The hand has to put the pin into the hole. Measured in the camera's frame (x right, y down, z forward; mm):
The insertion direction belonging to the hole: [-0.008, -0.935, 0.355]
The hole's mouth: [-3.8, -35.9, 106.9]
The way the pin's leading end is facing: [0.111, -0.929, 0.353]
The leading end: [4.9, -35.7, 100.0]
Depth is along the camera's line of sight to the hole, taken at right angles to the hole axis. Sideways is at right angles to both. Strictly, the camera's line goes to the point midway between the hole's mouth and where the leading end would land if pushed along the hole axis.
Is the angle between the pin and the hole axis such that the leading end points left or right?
Right
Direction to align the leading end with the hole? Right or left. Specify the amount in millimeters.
Left, 8.8 mm
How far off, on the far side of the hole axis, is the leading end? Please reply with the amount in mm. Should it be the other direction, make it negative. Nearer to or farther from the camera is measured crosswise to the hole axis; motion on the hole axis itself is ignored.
-6.3
